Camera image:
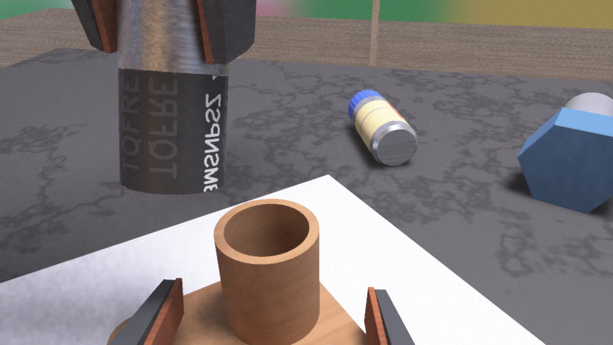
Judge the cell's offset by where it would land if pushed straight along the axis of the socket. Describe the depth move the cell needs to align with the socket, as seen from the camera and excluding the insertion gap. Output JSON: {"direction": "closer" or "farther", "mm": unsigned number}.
{"direction": "farther", "mm": 7.8}
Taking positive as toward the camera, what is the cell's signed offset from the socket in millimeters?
+7.8 mm
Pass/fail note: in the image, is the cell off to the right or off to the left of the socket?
Off to the left
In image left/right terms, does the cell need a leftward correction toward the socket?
No
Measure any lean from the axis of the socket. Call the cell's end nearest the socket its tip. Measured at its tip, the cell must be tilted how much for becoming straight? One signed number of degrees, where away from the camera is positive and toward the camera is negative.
+17°
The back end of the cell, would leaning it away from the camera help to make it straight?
No
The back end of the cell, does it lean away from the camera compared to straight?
Yes
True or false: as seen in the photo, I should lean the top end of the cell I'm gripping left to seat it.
True
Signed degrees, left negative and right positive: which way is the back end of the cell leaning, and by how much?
+9°
